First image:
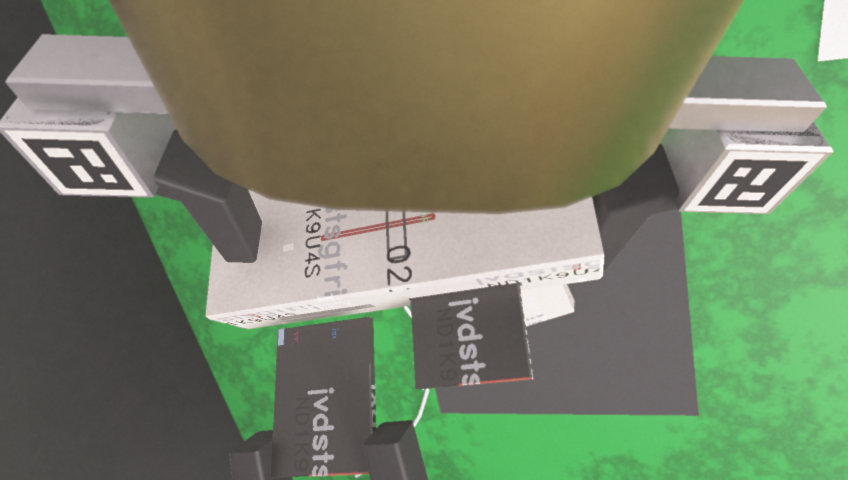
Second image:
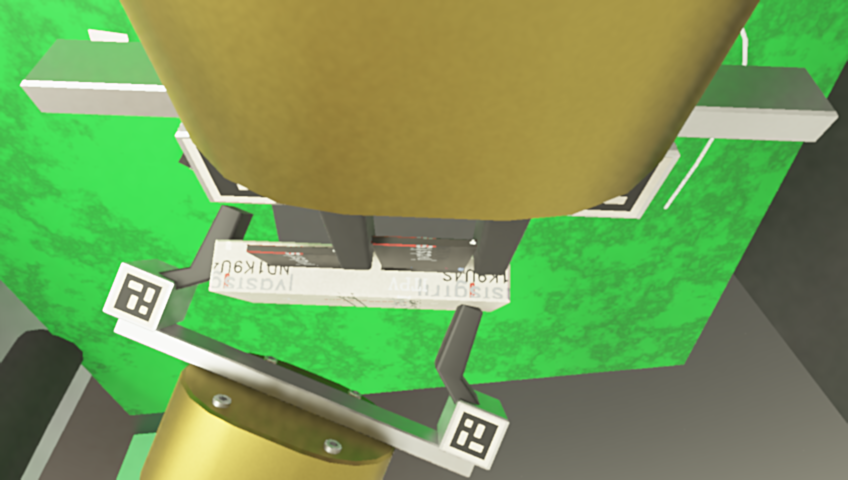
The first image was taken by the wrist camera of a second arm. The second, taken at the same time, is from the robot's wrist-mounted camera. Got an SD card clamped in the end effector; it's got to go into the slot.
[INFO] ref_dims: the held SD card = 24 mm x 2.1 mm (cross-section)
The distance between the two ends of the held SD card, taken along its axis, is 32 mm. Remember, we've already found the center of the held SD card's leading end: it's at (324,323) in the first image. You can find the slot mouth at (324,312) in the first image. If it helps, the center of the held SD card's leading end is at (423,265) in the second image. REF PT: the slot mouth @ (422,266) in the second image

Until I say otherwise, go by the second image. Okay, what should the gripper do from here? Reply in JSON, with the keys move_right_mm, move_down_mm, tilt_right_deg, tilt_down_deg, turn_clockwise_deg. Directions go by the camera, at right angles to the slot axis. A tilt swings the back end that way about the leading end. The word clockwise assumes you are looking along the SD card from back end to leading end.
{"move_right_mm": 0.0, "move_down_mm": 0.0, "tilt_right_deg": 0, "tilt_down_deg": 0, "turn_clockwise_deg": 0}
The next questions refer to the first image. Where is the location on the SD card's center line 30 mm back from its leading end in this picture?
(322,464)
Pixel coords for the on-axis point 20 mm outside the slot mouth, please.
(323,401)
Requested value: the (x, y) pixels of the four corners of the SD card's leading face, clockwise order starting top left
(277,329), (369,316), (373,318), (282,330)
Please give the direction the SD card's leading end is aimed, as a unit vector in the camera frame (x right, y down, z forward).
[-0.06, -0.93, 0.36]
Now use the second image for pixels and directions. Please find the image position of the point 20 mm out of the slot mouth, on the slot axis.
(423,254)
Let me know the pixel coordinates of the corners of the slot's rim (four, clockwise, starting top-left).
(381,260), (465,263), (464,273), (380,270)
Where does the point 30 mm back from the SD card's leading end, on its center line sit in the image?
(423,243)
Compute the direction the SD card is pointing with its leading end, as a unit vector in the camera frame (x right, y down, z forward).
[-0.01, 0.22, 0.98]
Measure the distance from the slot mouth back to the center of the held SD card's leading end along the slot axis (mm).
2.7 mm
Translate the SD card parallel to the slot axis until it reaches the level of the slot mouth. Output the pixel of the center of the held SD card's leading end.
(422,266)
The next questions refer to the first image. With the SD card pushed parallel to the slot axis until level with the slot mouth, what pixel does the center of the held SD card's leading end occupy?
(324,312)
